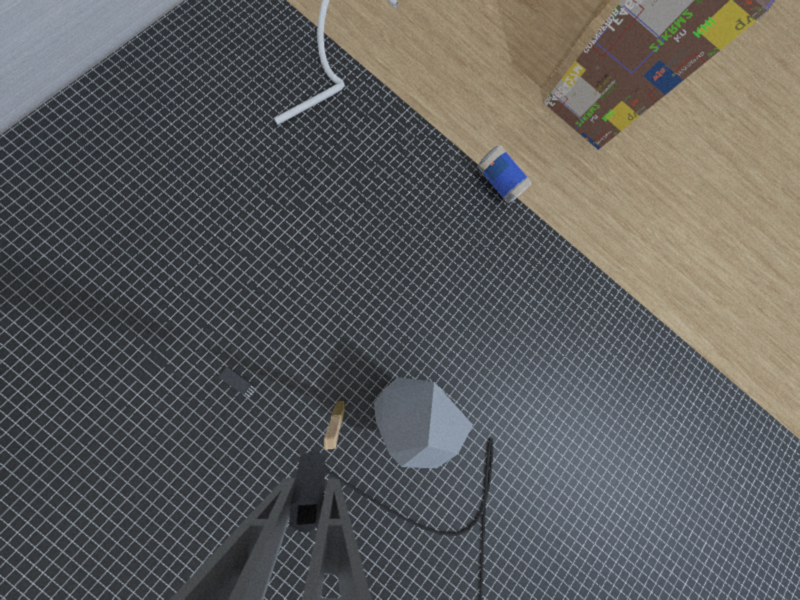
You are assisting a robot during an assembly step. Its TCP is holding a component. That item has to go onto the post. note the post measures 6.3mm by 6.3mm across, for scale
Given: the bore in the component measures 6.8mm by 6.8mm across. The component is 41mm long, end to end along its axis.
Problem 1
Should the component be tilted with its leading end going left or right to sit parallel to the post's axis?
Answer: Right
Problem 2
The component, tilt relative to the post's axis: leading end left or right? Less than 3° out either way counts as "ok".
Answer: Left
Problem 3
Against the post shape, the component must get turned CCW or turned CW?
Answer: CCW
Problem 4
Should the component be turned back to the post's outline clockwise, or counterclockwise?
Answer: counterclockwise
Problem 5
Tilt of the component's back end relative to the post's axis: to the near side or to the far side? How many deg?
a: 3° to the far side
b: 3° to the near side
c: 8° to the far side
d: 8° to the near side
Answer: a
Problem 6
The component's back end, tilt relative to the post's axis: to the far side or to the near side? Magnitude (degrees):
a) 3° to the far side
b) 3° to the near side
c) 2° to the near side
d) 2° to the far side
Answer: a
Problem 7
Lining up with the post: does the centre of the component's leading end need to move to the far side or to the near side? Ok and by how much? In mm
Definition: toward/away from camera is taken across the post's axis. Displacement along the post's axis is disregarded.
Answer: 2.5 mm to the near side
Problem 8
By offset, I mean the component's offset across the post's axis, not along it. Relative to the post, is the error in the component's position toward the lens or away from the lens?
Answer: Away from the lens
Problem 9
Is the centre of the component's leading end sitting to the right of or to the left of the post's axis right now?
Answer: Left
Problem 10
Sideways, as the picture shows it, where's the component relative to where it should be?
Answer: Too far left
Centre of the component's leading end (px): (312, 463)
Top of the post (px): (329, 443)
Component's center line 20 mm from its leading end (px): (310, 484)
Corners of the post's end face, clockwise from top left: (324, 439), (334, 438), (334, 447), (325, 448)
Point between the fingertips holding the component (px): (310, 493)
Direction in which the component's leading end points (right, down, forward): [-0.22, 0.05, 0.97]
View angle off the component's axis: 24°
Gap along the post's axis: 28.1 mm
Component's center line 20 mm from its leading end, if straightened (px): (305, 480)
